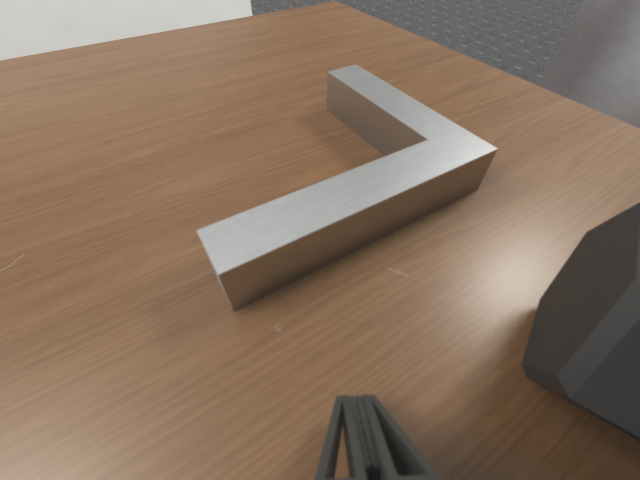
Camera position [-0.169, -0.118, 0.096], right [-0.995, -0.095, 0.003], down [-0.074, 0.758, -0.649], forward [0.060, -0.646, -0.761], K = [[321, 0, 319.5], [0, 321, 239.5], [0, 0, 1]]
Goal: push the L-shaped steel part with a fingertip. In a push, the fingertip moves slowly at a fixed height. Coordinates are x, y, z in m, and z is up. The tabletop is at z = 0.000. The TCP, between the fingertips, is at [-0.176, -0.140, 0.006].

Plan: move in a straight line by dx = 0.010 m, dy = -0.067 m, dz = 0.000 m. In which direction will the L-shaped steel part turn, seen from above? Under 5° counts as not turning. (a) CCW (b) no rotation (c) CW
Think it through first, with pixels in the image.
The push goes from [355, 406] to [334, 219].
In the image, it goes mostly up.
The center of mass is at [372, 164]. Projected to the push's height, it's at [371, 173].
The push's line passes left of the center of mass.
Pushing up, left of the center of mass, turns it clockwise.
Answer: c
